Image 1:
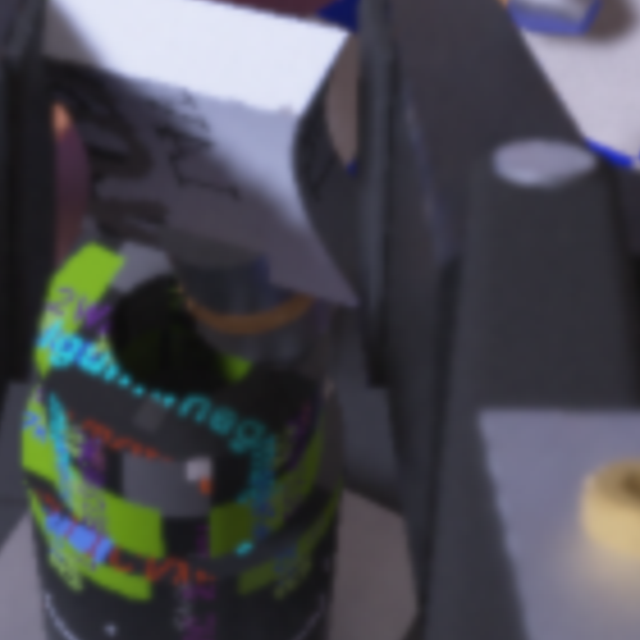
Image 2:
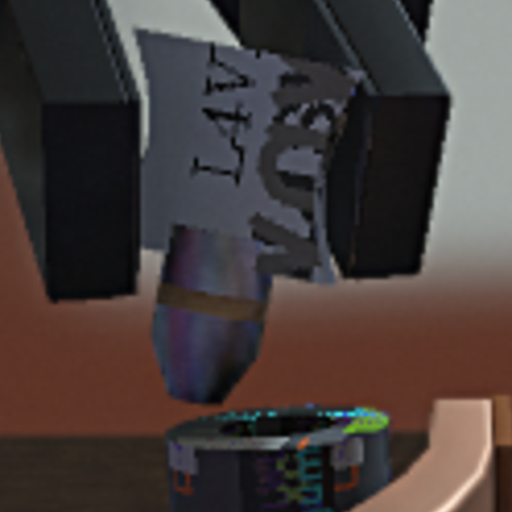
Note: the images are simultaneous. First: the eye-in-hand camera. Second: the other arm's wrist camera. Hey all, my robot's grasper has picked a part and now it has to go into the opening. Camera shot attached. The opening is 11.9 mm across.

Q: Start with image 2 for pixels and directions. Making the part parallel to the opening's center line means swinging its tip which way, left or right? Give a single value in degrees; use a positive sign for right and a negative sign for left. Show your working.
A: Tip at [195, 400]
30 mm back along its center line: [248, 101]
If it were straight, that would be at [171, 93]
The difference has a component of 75.7 px right
At about 10.39 px/mm, that's 75.7 / 10.39 = 7.3 mm
Its rear end leans asin(7.3 / 30) = 14° that way, so its tip points left
Answer: +14
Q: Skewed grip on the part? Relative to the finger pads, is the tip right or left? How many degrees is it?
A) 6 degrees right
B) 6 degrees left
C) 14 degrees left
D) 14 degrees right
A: C
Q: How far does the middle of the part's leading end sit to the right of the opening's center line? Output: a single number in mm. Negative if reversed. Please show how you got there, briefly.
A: Tip at [195, 400], opening at [278, 425]
Gap along the axis ≈ 3.0 mm
Pushed straight in, it lands at [197, 430]
Its miss has a component of 80.6 px left
Scale that way ≈ 10.0 px/mm
Offset = 80.6 / 10.0 = 8.1 mm
Answer: -8.1
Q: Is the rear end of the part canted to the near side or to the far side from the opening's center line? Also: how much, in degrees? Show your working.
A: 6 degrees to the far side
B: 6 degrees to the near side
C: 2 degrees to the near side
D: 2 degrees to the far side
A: If it were straight, the part would be seen about 80° from end-on
It's seen about 82° from end-on
Its rear end leans 82 - 80 = 2° to the far side, so its tip points to the near side
Answer: D
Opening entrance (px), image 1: [182, 333]
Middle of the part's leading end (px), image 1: [283, 339]
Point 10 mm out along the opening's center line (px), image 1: [181, 256]
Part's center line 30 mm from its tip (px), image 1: [181, 82]
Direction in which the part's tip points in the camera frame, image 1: [0.24, 0.64, 0.73]
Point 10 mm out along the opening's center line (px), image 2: [271, 327]
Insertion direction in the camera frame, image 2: [0.04, 0.98, 0.18]
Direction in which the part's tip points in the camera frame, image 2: [-0.19, 0.98, 0.09]
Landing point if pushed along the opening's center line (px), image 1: [282, 362]
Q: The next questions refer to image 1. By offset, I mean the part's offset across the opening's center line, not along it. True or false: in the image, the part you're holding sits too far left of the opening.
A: False
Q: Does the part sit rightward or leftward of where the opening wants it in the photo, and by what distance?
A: Rightward, 7.7 mm
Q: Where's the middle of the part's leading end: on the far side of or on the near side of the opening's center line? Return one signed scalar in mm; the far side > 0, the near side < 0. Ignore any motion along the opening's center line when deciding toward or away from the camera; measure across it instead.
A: -2.5
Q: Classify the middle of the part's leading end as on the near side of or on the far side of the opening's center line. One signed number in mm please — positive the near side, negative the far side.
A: +2.5
